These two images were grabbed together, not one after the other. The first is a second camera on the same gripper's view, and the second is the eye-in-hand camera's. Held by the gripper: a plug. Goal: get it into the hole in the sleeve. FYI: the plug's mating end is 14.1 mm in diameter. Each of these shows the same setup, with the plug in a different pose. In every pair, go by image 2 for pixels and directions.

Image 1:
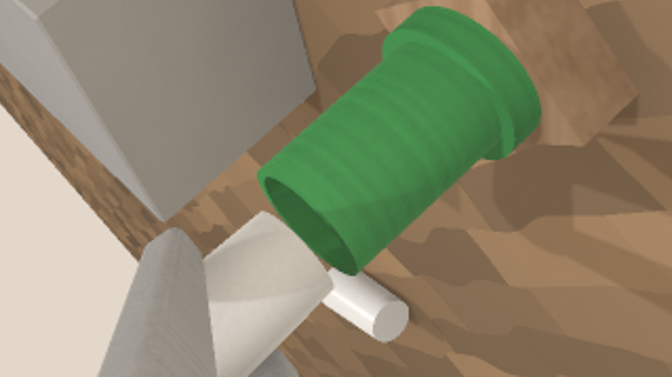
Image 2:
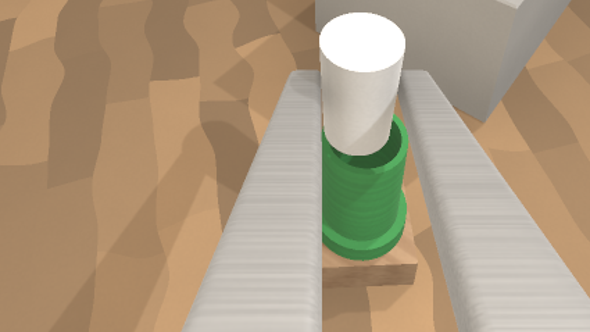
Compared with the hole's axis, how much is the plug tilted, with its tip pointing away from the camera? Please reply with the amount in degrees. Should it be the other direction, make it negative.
0.0
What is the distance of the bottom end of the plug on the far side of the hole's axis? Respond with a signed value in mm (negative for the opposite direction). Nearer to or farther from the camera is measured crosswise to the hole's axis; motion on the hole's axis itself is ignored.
-0.6

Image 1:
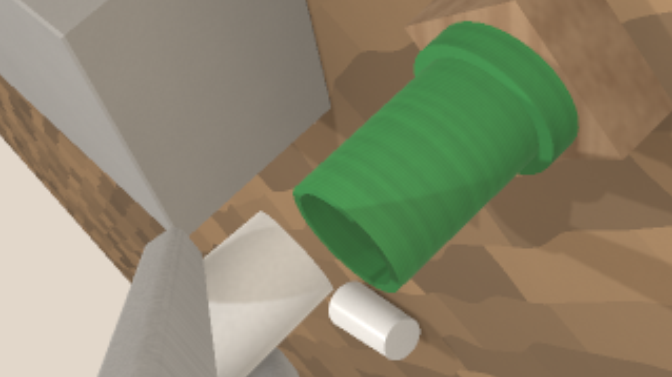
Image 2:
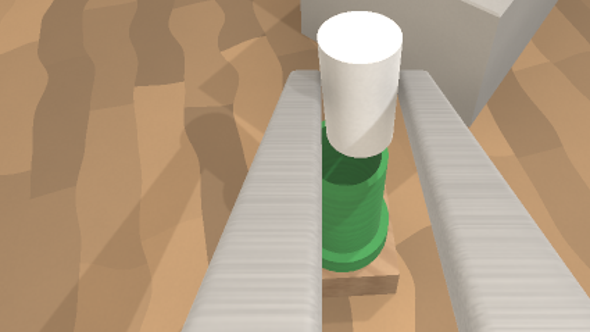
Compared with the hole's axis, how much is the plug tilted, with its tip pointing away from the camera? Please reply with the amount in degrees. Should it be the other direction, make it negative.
-6.3
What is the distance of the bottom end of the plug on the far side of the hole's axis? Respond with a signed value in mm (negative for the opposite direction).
+1.4

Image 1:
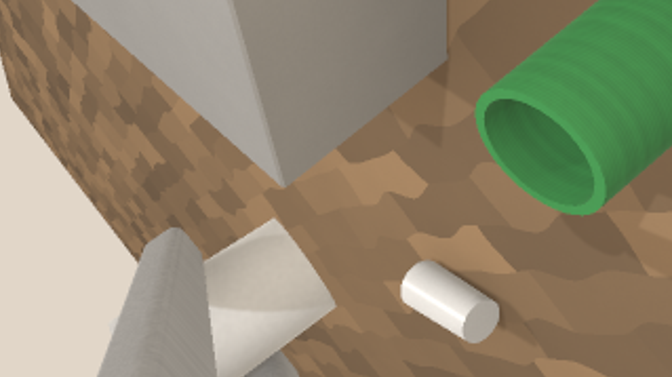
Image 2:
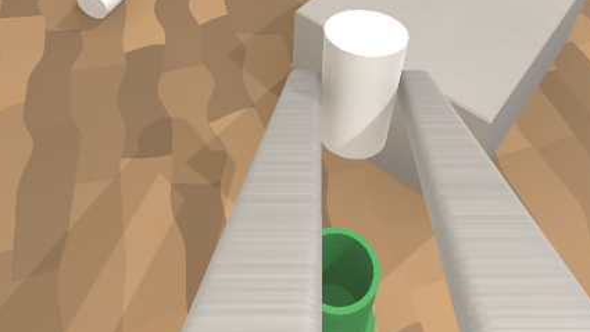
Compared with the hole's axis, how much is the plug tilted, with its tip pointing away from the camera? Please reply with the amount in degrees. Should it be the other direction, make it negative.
-10.0
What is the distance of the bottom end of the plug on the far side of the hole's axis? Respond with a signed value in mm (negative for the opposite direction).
+14.0
